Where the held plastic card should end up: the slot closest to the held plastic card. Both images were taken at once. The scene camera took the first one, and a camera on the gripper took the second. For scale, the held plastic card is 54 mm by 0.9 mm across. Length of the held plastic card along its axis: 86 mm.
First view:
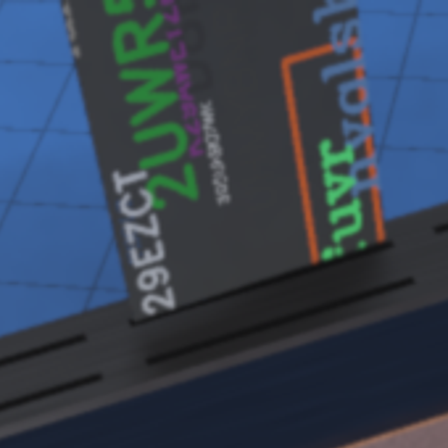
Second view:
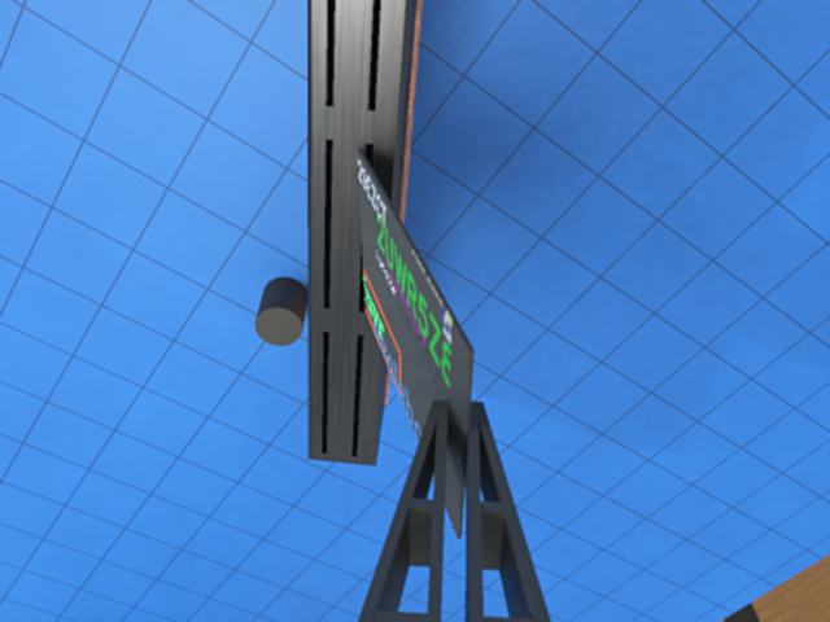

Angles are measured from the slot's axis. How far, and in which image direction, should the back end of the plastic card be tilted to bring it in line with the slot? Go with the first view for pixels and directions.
4.4° to the right
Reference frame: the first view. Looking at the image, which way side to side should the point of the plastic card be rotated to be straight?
Left
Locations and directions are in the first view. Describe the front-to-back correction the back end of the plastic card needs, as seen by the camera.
Leaning toward the camera
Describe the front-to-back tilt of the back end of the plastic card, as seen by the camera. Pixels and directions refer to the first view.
Leaning away from the camera
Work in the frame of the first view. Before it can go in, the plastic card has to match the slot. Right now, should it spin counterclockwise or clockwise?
clockwise
